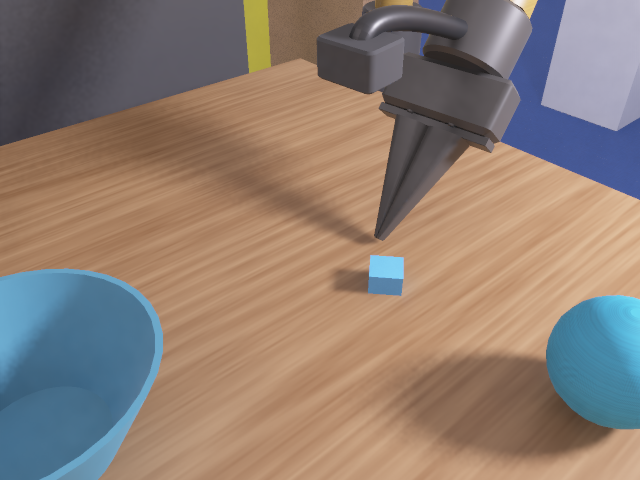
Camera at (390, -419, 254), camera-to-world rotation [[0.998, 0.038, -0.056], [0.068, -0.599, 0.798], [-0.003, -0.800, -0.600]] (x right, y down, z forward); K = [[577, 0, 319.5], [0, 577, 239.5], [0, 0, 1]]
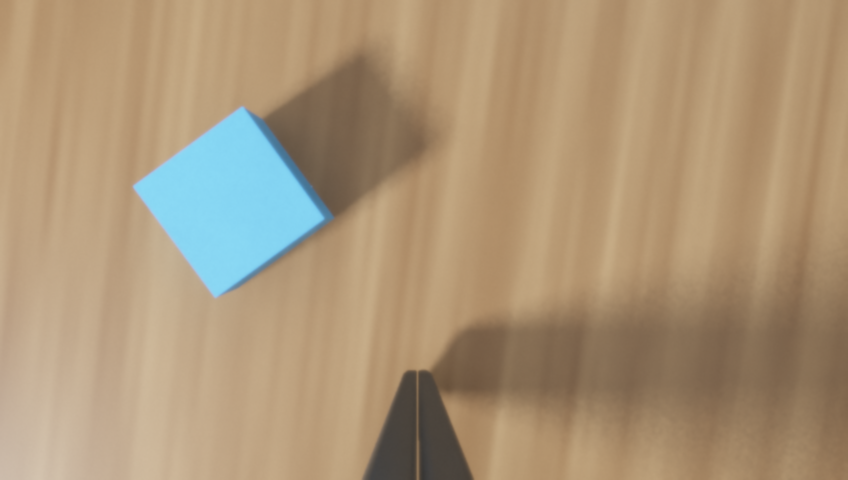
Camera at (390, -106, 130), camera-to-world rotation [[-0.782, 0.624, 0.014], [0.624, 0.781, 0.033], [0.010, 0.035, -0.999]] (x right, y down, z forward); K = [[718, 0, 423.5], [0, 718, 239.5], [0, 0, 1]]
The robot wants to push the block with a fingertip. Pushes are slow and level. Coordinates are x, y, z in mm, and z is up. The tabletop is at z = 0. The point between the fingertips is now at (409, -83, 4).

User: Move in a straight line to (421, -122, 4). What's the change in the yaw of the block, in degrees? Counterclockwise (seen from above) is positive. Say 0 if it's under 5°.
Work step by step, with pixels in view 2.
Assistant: The push goes from (417, 382) to (223, 254).
In view 2, it goes mostly left.
The center of mass is at (239, 203). Projected to the push's height, it's at (244, 203).
The push's line passes below the center of mass.
Pushing left, below the center of mass, turns it clockwise.
Answer: -29
